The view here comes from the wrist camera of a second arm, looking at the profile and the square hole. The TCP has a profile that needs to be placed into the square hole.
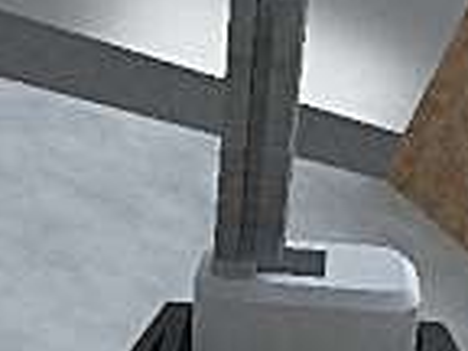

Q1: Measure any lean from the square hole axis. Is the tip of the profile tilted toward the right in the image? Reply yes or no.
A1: no
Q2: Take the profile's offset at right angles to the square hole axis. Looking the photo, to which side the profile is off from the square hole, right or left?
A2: Left
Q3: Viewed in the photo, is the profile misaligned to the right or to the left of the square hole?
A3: Left
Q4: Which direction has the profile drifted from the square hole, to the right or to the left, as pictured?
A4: It has drifted to the left.
